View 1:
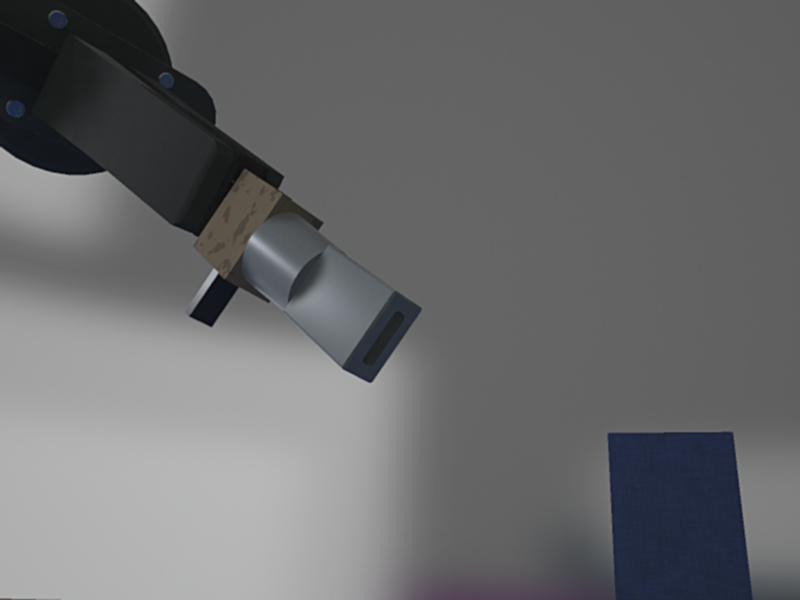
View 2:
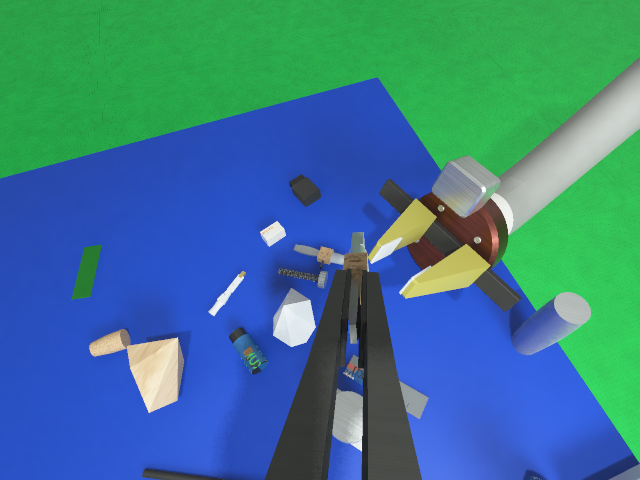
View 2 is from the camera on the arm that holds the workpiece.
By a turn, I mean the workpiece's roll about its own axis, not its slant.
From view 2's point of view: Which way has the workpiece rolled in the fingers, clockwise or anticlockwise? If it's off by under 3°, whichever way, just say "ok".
Anticlockwise
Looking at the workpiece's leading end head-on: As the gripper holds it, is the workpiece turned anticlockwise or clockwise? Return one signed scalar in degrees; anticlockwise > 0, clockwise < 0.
-7.1
